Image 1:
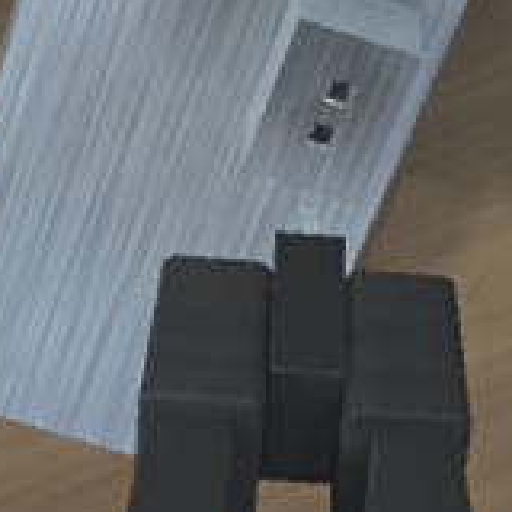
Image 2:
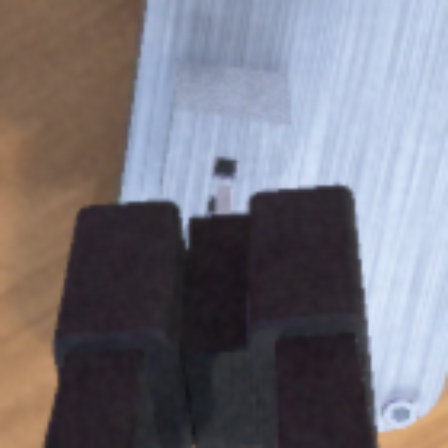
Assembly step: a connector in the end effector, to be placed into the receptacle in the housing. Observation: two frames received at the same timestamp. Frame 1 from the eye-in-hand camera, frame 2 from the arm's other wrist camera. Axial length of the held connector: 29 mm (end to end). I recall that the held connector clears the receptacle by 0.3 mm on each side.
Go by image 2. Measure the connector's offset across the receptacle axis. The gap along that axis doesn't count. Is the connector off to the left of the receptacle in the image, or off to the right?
It's off to the right.

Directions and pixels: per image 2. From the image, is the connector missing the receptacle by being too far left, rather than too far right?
No

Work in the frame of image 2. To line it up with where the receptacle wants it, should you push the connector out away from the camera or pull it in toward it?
Push out

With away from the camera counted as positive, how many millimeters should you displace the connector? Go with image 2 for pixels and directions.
5.9 mm

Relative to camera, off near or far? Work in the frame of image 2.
Near

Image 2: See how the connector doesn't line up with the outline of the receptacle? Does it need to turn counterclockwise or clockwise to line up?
clockwise

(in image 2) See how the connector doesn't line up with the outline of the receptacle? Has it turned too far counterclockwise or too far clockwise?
counterclockwise

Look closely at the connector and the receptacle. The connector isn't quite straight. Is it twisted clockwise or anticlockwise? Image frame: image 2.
anticlockwise
